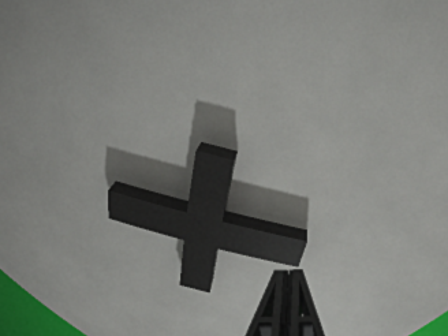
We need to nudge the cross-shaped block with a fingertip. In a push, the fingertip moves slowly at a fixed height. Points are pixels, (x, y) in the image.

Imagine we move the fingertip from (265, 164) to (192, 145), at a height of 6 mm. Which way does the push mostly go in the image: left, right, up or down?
left

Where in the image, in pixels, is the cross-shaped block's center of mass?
(204, 225)

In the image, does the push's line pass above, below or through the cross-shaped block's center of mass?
Above it

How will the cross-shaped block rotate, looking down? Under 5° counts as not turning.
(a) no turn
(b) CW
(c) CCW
c
